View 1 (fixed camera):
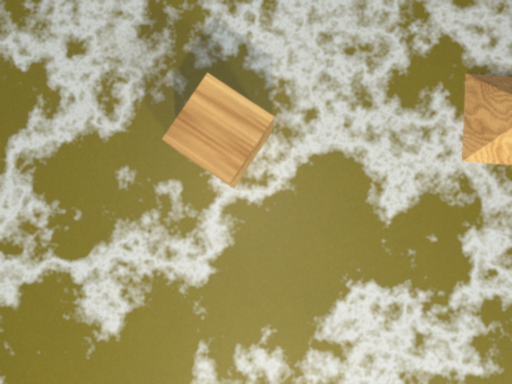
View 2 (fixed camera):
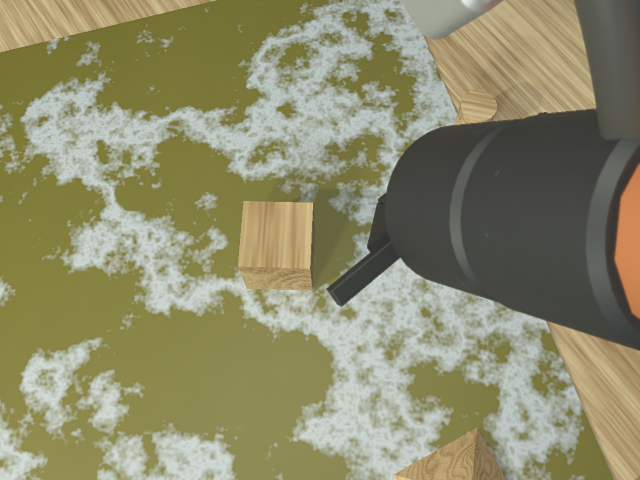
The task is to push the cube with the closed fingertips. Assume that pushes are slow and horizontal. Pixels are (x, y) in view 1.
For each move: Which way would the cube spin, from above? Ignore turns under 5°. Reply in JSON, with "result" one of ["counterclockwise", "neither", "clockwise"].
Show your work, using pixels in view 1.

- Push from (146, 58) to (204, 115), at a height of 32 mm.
Center of mass: (221, 135)
Looking along the push, its line passes 1 mm left of the center of mass.
That leaves almost no lever to turn it.
Answer: {"result": "neither"}
